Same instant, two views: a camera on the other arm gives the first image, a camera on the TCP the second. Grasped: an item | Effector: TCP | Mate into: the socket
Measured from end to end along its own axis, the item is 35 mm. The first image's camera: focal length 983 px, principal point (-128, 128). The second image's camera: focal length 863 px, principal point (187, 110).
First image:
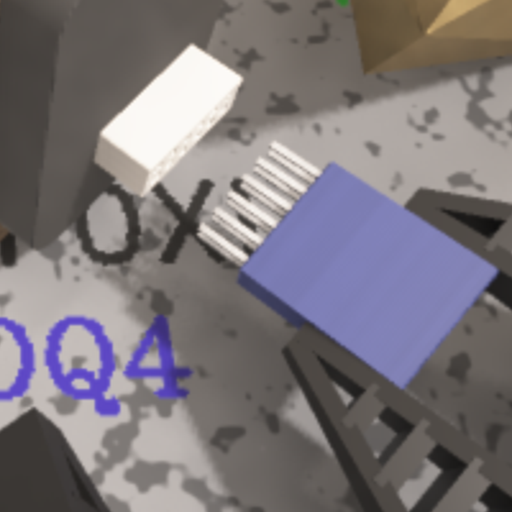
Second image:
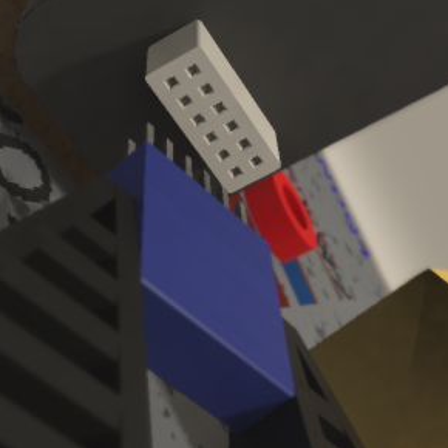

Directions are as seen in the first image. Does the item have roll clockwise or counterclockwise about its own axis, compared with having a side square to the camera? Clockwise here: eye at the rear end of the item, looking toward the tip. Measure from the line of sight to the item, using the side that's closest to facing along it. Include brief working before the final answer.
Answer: Across its tip, its midline runs from (197, 232) to (272, 146)
Square to the camera, that would run from (198, 235) to (272, 141)
So it's rolled about 18° clockwise
=> Clockwise

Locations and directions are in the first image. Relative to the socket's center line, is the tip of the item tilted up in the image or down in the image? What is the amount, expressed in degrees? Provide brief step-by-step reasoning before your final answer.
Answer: Tip at (235, 189)
30 mm back along its center line: (414, 314)
If it were straight, that would be at (412, 316)
The difference has a component of 2.7 px up in the image
At about 7.08 px/mm, that's 2.7 / 7.08 = 0.4 mm
Its rear end leans asin(0.4 / 30) = 1° that way, so its tip points down in the image
=> Down, 1 degree

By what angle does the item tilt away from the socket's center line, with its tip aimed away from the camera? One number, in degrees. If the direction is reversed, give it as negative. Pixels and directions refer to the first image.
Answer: 1

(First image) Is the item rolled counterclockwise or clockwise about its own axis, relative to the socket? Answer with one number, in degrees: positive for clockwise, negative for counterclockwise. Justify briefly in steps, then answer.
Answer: Across its tip, its midline runs from (197, 232) to (272, 146)
Matched to the socket, that would run from (199, 227) to (270, 151)
So it's rolled about 13° counterclockwise
=> -13

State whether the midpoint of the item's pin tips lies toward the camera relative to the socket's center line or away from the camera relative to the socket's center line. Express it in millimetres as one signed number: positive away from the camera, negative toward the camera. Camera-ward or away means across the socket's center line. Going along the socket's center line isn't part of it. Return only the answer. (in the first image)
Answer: 4.2

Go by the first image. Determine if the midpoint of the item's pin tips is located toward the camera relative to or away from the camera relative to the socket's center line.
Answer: Away

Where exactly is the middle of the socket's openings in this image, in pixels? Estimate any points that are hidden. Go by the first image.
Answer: (192, 137)

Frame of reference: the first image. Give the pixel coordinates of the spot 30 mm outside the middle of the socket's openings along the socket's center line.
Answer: (365, 260)

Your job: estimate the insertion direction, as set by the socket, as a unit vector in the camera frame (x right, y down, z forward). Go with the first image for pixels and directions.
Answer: [-0.69, -0.58, 0.43]

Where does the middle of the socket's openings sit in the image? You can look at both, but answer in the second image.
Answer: (215, 123)

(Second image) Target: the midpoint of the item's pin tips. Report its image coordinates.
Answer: (185, 174)

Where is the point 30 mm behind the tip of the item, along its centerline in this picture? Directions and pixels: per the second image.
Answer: (191, 329)

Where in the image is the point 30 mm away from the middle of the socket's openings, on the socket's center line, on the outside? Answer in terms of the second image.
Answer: (222, 256)

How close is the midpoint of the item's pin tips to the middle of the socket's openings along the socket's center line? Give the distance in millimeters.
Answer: 9.4 mm

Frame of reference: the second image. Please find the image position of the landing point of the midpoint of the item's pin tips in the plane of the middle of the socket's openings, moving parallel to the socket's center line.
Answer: (185, 139)

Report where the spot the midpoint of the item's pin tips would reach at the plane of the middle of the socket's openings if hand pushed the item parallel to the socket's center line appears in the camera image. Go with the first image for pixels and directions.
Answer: (186, 153)

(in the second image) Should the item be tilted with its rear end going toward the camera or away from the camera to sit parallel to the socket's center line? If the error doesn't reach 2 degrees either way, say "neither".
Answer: neither
